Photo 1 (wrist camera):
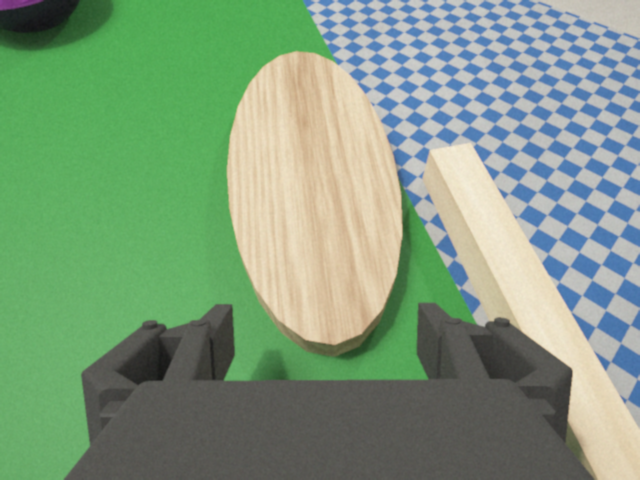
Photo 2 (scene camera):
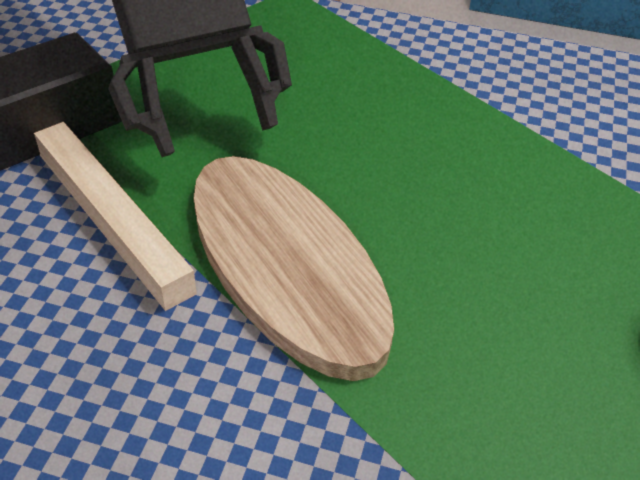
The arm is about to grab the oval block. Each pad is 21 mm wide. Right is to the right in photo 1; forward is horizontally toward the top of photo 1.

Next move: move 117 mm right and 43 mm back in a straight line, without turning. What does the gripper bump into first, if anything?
The mallet
